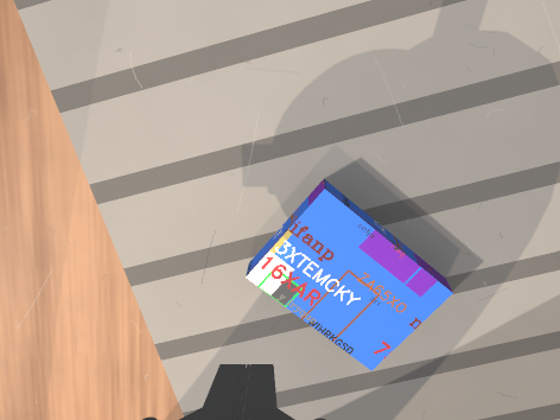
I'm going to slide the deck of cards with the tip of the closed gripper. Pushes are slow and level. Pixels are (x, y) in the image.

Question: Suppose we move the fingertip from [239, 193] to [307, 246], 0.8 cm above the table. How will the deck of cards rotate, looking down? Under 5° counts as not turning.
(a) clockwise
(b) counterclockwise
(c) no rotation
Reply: c

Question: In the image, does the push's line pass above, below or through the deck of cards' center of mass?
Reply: Through it

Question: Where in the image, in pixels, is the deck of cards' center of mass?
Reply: [348, 277]

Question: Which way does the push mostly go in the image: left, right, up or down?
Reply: right
